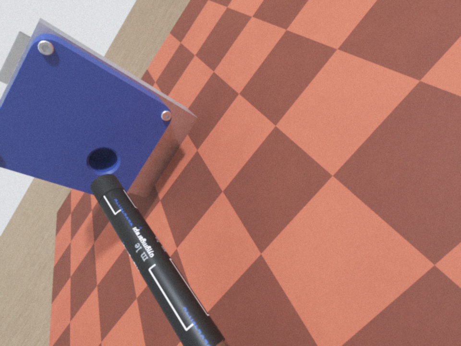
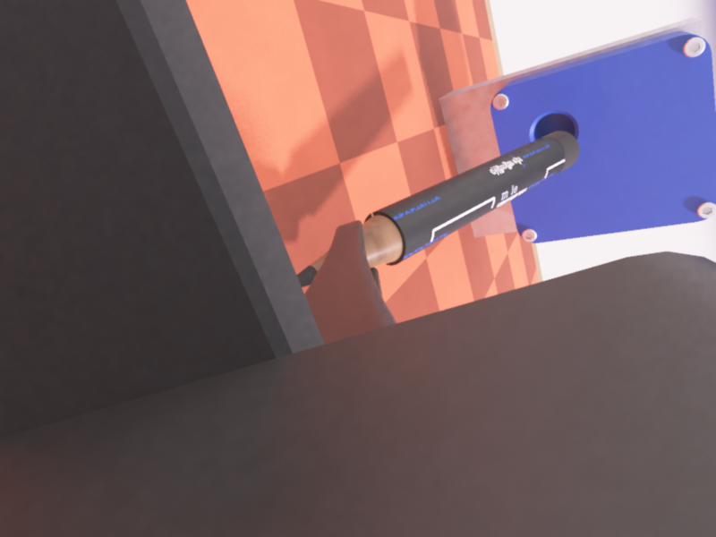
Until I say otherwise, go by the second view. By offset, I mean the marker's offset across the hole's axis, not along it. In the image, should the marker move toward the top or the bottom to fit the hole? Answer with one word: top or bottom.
bottom
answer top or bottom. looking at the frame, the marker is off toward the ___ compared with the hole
top
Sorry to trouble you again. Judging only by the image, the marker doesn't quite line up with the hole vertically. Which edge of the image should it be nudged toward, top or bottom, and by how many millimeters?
Bottom, 1.1 mm
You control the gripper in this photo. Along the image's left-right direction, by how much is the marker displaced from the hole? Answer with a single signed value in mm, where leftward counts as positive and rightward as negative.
-4.6 mm
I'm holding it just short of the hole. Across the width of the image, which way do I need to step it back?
To the left.
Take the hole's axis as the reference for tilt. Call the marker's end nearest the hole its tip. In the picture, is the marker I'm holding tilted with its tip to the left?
No
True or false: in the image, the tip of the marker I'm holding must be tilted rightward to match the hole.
False
